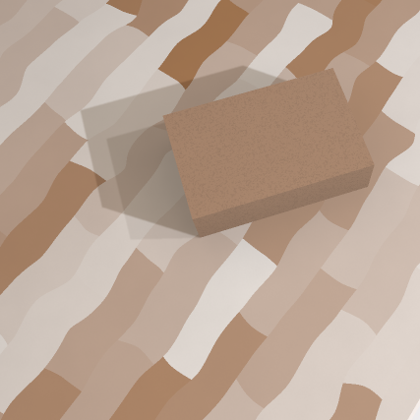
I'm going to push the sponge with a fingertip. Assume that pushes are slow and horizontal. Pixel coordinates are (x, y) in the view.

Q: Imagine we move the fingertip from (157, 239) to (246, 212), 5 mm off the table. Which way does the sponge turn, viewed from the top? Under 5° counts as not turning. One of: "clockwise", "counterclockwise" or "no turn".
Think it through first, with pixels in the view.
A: In the view, it goes mostly right.
The center of mass is at (267, 151). Projected to the push's height, it's at (267, 159).
The push's line passes below the center of mass.
Pushing right, below the center of mass, turns it counterclockwise.
Answer: counterclockwise
